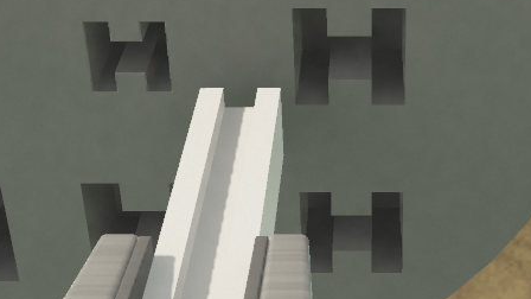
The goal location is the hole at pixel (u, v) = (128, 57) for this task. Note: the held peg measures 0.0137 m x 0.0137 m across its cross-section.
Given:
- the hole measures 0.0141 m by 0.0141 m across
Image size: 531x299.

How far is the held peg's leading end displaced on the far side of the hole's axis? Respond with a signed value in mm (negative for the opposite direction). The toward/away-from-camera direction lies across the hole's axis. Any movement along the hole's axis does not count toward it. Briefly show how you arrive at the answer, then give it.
Tip at (242, 121), hole at (128, 57)
Gap along the axis ≈ 7.3 mm
Pushed straight in, it lands at (247, 98)
Its miss has a component of 7.2 px away from the camera
Scale that way ≈ 4.76 px/mm
Offset = 7.2 / 4.76 = 1.5 mm
=> 1.5
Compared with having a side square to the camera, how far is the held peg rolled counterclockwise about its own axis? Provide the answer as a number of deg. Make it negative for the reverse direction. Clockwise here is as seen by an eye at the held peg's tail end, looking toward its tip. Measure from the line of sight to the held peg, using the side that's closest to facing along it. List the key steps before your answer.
Across its tip, its midline runs from (203, 121) to (282, 120)
Square to the camera, that would run from (203, 113) to (281, 128)
So it's rolled about 13° counterclockwise
=> 13
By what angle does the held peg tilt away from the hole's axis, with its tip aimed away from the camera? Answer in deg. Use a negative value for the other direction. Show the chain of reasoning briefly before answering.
If it were straight, the held peg would be seen about 34° from end-on
It's seen about 32° from end-on
Its tail end leans 34 - 32 = 2° towards the camera, so its tip points away from the camera
=> 2
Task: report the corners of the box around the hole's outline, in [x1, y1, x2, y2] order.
[84, 22, 170, 91]
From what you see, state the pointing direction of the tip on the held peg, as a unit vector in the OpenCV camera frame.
[0.00, -0.46, 0.89]
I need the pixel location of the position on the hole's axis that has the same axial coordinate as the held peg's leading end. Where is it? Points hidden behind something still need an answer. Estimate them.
(119, 79)
